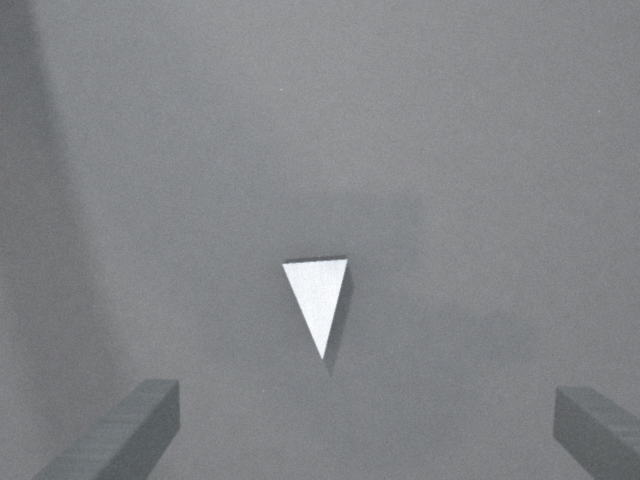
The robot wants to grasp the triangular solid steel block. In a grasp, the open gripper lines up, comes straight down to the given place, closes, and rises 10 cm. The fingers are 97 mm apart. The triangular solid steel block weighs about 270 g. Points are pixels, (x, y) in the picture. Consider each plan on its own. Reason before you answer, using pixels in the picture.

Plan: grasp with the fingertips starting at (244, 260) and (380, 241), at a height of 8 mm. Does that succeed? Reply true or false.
Way in: clear.
The fingers overlap it by 16 mm from their tips.
They only catch its edge, so the first finger pushes it aside.
Answer: false

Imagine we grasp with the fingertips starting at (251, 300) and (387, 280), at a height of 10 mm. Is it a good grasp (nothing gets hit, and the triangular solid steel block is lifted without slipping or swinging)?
Way in: clear.
The fingers overlap it by 14 mm from their tips.
Width at the pads: 32 mm
Once gripped, the pads press on it about 20° from head-on.
Weight: about 270 g
Center of mass: (317, 290), 1 mm horizontally from the middle of where it's gripped
The pads can hold that.
Answer: Yes.

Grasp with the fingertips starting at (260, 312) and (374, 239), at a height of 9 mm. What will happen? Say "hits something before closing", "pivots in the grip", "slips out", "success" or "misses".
Way in: clear.
The fingers overlap it by 16 mm from their tips.
Width at the pads: 42 mm
Once gripped, the pads press on it about 5° from head-on.
Weight: about 270 g
Center of mass: (317, 290), 12 mm horizontally from the middle of where it's gripped
The pads can hold that.
Answer: success

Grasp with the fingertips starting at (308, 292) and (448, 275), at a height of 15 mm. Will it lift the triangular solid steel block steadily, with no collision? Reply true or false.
Way in: a finger hits the triangular solid steel block at (304, 285).
Answer: false

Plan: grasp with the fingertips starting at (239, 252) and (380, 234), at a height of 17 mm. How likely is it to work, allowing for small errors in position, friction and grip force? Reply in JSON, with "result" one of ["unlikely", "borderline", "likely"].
Way in: clear.
Between the pads: nothing. They close 4 mm to the side of it.
Answer: {"result": "unlikely"}
